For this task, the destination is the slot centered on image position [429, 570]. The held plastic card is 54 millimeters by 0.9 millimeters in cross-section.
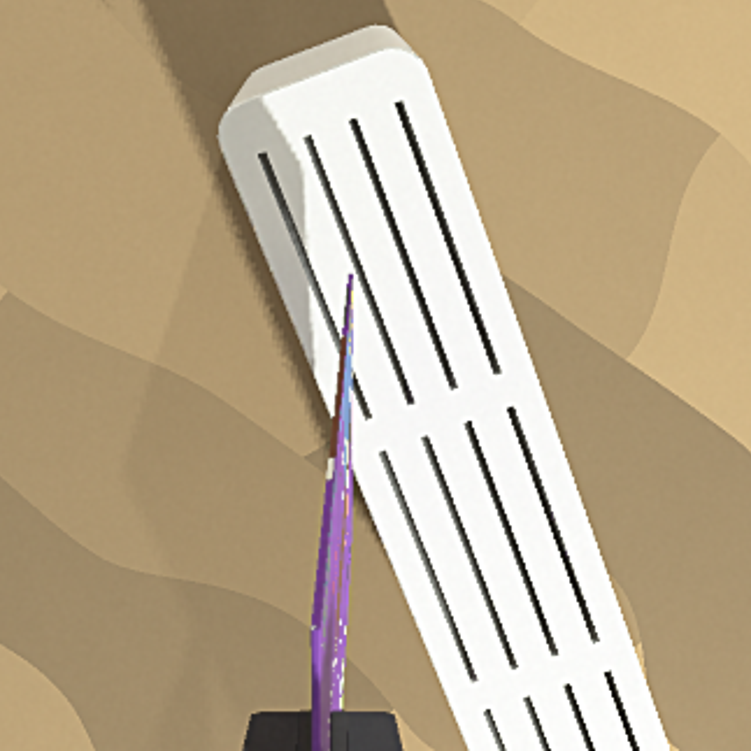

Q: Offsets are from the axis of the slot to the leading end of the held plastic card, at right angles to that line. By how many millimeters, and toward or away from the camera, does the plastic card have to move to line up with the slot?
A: 38.9 mm away from the camera.
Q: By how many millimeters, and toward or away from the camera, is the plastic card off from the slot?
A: 38.9 mm toward the camera.
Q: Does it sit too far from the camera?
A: No.
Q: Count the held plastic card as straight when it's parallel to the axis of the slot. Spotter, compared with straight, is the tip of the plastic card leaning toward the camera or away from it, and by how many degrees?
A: Toward the camera, 3°
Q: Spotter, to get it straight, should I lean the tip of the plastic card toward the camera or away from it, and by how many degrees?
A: Away from the camera, 3°
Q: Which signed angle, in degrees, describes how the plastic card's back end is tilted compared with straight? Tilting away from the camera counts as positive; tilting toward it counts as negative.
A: +3°
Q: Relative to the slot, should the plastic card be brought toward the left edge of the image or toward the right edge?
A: It should be brought toward the right edge.
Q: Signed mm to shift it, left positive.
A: -11.3 mm
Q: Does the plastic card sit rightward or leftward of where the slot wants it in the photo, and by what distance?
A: Leftward, 11.3 mm
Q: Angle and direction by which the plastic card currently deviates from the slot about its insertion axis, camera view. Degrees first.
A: 21° clockwise
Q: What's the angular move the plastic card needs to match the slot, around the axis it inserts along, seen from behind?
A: 21 degrees counterclockwise
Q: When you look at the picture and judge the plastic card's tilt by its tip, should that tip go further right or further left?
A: The tip should go further left.
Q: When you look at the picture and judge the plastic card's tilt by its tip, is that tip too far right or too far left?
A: The tip is too far right.
